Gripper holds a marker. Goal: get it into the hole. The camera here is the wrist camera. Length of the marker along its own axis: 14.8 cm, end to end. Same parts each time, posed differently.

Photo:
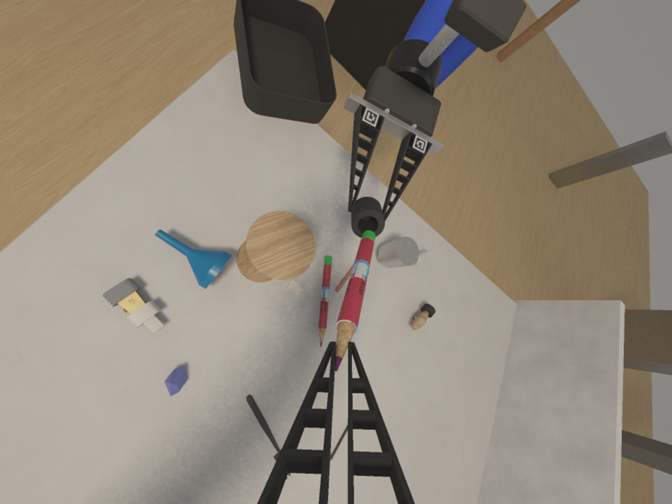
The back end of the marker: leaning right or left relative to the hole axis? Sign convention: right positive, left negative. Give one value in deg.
-9
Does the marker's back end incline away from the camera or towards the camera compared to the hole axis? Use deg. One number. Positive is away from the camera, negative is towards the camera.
-6
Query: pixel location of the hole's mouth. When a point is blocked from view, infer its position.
x=368, y=225
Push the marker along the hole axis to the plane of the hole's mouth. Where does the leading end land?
x=368, y=234

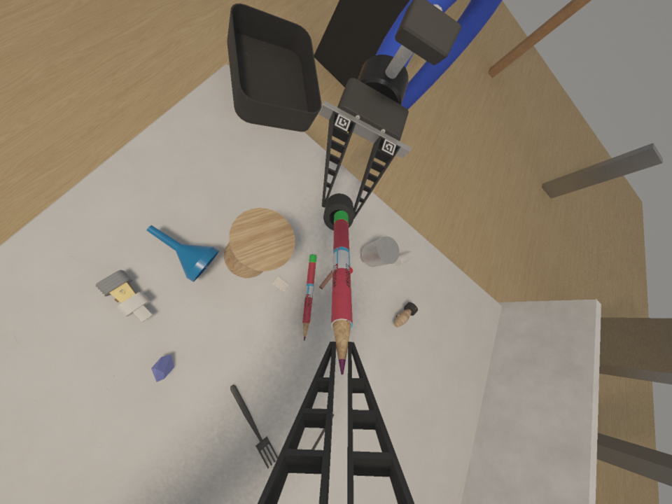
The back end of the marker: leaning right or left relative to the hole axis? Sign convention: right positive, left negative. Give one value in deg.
2
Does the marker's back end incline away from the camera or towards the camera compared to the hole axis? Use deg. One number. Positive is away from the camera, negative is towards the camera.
7
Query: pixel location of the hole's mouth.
x=338, y=218
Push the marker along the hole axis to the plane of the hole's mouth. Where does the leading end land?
x=341, y=204

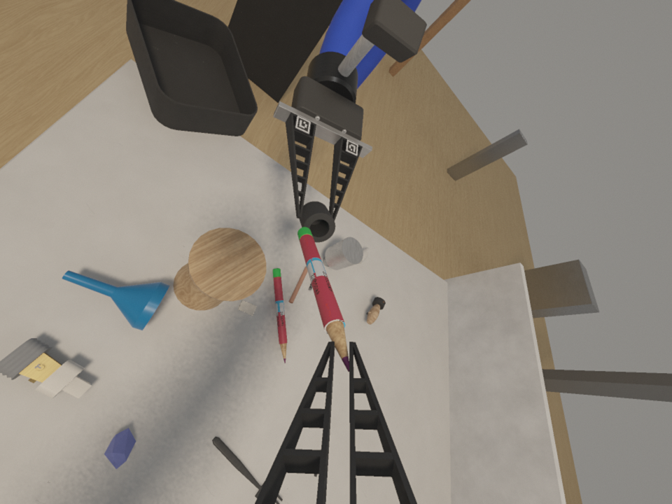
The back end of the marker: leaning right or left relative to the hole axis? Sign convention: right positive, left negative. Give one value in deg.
0
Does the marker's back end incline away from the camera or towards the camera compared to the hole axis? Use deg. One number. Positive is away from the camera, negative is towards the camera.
0
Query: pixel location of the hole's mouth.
x=319, y=228
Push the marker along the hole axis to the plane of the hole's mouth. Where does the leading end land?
x=303, y=232

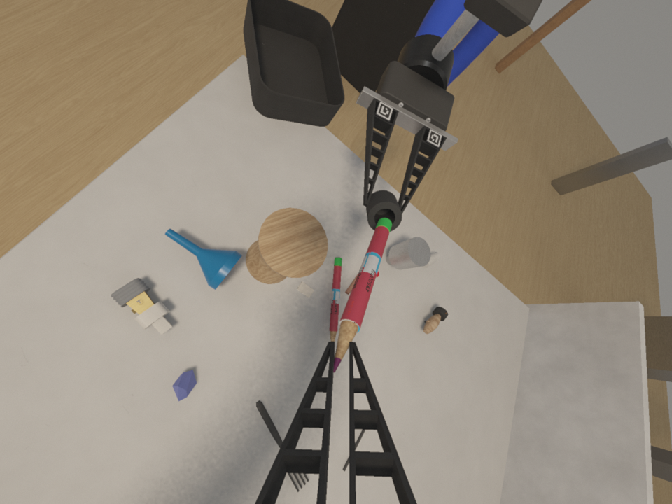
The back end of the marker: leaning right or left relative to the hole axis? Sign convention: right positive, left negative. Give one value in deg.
-17
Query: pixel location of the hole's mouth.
x=384, y=218
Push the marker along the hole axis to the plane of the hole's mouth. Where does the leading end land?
x=384, y=221

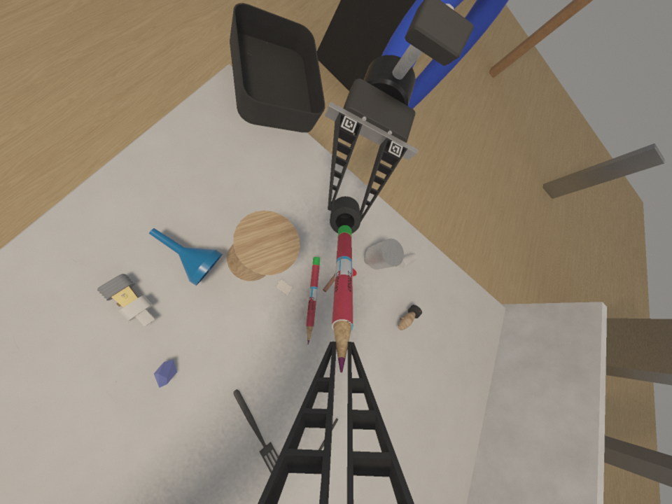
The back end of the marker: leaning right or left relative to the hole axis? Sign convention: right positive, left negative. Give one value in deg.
0
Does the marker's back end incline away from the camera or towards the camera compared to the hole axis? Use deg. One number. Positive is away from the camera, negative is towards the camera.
0
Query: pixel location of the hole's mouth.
x=345, y=221
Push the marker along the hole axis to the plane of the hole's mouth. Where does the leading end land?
x=345, y=221

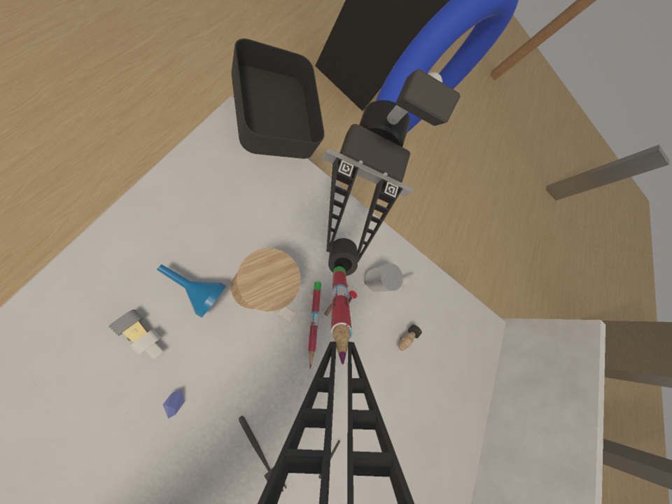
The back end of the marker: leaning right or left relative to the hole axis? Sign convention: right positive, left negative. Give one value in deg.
2
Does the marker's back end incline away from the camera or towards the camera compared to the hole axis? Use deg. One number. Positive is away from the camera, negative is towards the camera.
-20
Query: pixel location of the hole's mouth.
x=343, y=264
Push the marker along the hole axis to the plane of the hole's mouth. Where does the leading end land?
x=339, y=265

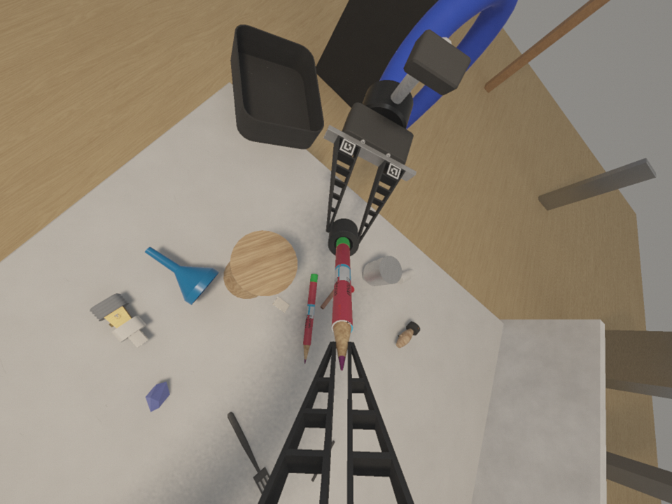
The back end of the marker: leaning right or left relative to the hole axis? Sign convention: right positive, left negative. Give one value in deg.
0
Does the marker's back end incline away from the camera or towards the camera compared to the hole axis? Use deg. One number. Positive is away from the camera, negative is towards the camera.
-4
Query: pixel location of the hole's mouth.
x=343, y=244
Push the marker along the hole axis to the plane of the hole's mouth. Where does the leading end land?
x=343, y=240

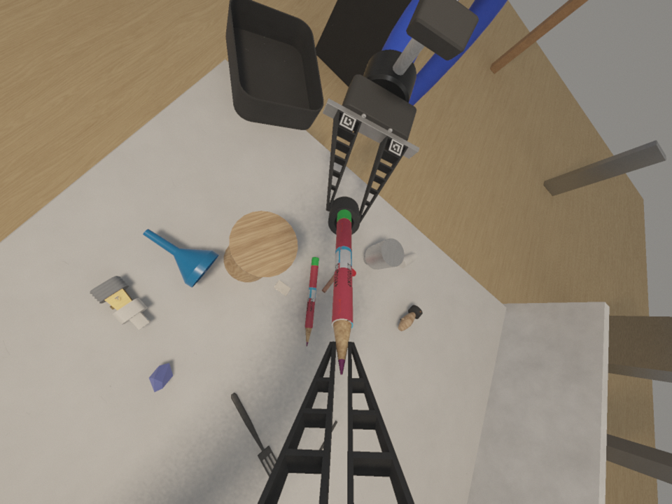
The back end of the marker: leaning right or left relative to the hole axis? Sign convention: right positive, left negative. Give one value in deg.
0
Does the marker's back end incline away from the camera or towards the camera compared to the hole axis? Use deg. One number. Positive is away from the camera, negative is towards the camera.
7
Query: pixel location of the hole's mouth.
x=344, y=223
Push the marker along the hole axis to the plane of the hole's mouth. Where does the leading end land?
x=344, y=209
